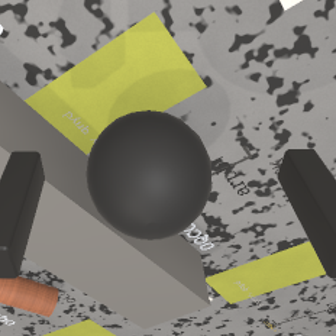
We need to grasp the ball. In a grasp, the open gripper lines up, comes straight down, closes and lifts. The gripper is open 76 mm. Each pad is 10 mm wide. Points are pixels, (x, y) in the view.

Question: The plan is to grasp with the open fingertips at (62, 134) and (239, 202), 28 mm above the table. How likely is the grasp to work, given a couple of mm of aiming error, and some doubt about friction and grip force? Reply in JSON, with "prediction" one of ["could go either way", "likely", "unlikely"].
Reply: {"prediction": "likely"}
